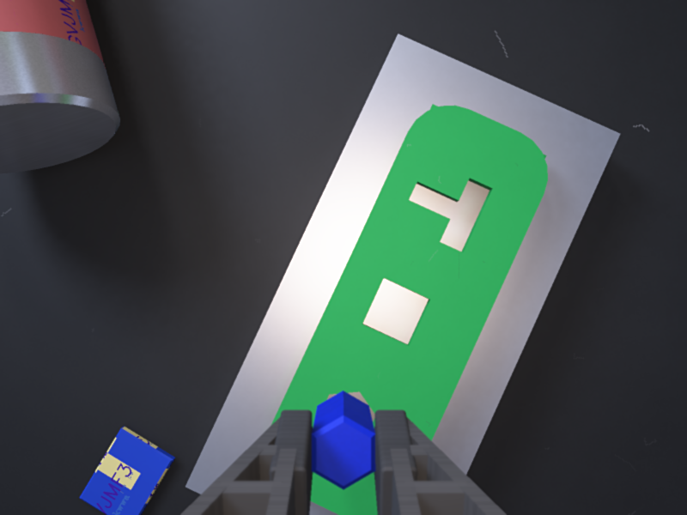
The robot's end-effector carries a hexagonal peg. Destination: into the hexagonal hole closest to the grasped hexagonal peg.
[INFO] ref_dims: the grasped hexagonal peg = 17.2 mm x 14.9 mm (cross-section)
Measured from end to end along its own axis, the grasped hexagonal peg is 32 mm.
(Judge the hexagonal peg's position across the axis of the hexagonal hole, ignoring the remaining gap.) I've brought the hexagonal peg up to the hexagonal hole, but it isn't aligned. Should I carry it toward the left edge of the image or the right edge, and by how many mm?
The right edge, 1 mm

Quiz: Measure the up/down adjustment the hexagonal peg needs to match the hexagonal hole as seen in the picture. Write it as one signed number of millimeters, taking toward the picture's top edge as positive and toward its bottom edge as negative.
-5 mm

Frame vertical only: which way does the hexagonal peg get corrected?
Toward the bottom
